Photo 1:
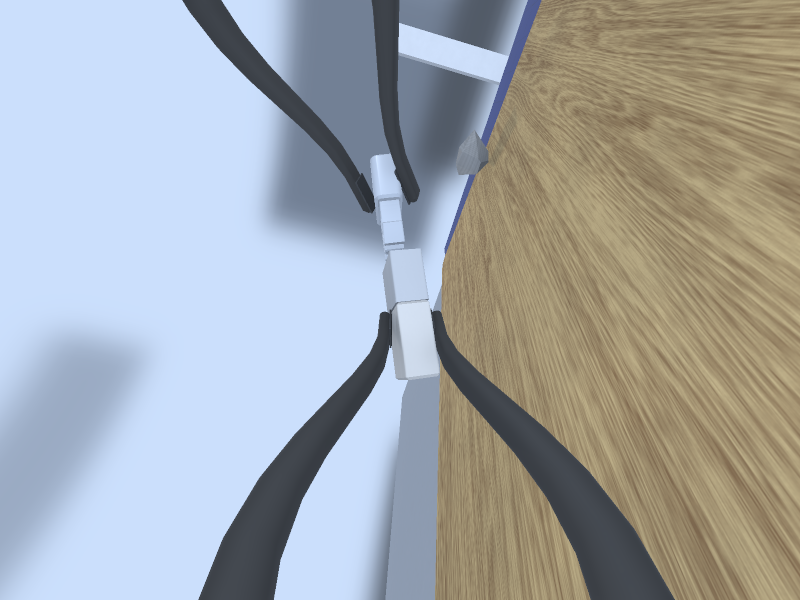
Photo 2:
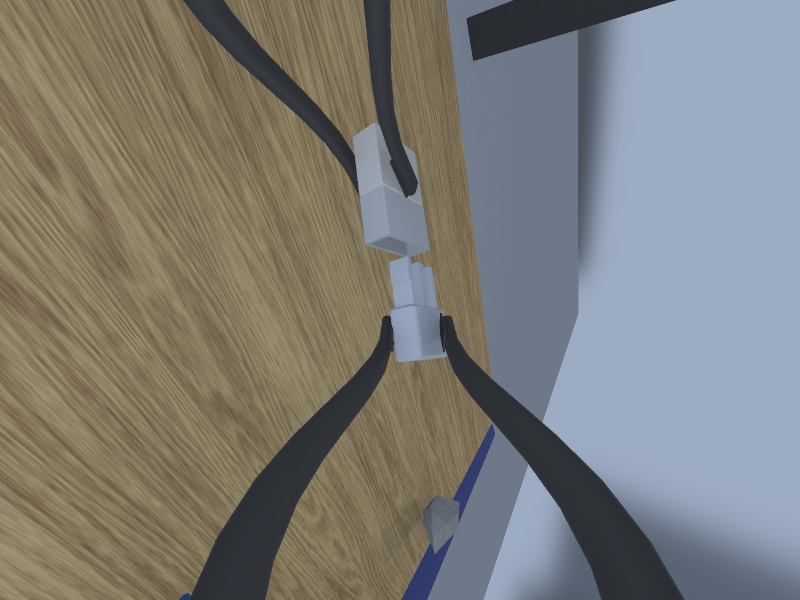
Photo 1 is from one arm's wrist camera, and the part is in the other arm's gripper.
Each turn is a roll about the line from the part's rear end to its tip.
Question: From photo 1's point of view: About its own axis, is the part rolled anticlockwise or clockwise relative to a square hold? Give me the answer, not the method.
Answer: Clockwise
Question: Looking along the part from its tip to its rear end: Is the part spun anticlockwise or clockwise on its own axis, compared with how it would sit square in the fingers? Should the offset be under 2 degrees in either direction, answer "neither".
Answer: Clockwise
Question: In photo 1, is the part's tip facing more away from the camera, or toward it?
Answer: Toward
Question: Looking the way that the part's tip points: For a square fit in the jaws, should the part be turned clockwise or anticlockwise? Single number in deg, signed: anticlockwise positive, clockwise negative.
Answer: -29.2
